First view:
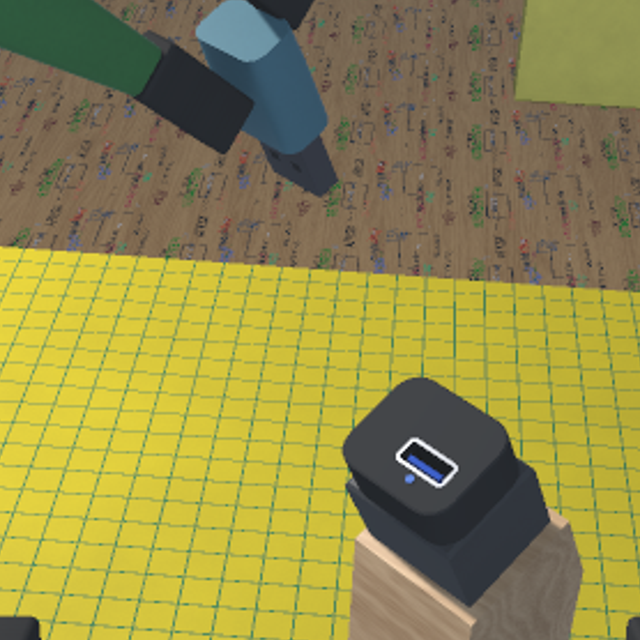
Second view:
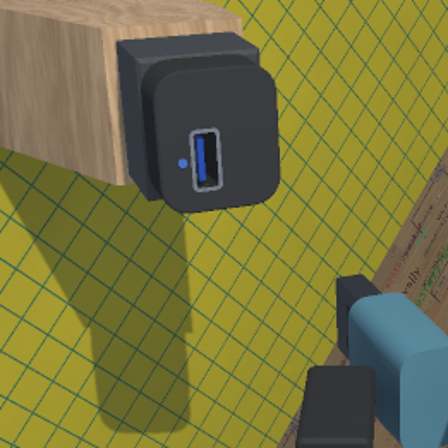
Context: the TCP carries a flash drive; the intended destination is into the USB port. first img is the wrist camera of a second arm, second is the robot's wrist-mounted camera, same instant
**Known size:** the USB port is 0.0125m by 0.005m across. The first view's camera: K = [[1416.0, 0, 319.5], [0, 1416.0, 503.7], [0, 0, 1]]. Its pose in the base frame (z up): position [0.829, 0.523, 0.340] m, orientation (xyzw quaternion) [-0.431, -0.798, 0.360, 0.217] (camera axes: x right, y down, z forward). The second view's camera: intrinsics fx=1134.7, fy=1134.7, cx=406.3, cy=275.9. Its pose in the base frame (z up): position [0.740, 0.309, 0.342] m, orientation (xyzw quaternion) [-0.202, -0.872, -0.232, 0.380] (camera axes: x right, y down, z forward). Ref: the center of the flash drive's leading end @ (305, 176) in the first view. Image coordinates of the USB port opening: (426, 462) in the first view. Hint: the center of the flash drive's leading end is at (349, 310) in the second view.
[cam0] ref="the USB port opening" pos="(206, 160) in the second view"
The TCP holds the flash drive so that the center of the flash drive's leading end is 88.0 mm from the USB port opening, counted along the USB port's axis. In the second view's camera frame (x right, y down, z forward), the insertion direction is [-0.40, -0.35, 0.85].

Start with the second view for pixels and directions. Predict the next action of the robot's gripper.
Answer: It's lined up and straight, so slide it straight in.
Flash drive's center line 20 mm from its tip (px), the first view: (266, 85)
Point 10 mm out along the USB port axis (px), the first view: (415, 436)
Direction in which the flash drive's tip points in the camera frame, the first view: [0.29, 0.50, 0.81]
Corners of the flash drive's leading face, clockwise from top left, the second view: (334, 277), (362, 272), (363, 342), (336, 347)
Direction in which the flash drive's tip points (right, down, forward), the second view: [-0.39, -0.35, 0.85]
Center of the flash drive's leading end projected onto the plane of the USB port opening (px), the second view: (206, 160)
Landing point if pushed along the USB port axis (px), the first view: (426, 462)
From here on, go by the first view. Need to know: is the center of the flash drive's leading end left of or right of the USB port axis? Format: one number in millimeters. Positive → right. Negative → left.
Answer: 0.0
